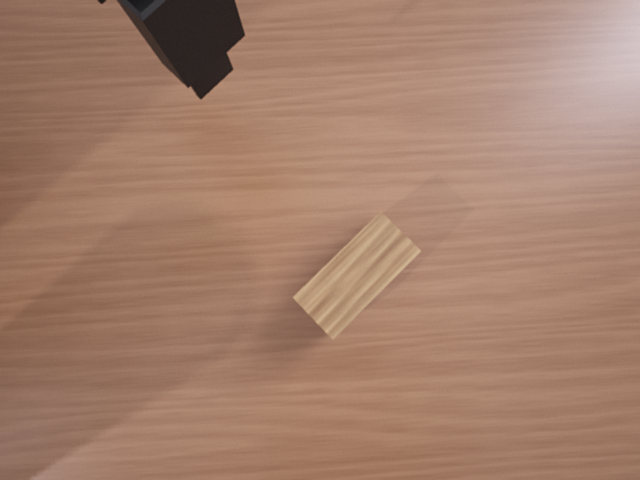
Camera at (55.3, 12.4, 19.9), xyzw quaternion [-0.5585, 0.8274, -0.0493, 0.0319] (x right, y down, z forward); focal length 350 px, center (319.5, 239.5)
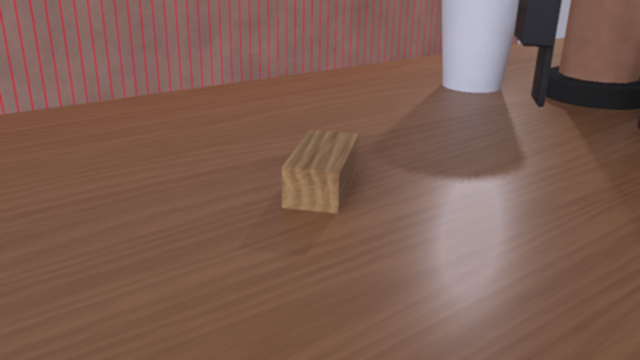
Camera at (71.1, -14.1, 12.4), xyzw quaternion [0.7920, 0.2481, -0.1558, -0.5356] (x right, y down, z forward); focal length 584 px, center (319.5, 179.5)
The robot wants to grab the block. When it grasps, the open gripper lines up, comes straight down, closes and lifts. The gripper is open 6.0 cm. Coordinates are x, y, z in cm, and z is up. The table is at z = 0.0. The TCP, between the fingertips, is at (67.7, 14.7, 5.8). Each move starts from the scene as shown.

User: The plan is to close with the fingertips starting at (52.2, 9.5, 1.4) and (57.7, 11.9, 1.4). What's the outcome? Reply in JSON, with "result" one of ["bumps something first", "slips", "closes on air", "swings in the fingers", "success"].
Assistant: {"result": "success"}

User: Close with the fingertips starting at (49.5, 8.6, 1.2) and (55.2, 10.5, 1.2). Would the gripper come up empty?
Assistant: Yes

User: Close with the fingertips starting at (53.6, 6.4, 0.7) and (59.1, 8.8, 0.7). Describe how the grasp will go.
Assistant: It's held firmly, and lifts cleanly.

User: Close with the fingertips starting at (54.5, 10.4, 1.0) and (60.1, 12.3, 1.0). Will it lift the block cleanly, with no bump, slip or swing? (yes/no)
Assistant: no

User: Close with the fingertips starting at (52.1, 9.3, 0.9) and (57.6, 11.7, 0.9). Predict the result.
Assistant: It's held firmly, and lifts cleanly.

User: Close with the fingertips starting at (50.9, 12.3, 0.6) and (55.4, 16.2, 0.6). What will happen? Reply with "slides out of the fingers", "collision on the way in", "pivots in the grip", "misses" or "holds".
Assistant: slides out of the fingers

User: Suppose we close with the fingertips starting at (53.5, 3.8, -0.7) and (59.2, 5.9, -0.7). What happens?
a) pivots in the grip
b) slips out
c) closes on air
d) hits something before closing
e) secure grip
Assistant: d

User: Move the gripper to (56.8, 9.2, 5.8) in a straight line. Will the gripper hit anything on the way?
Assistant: No
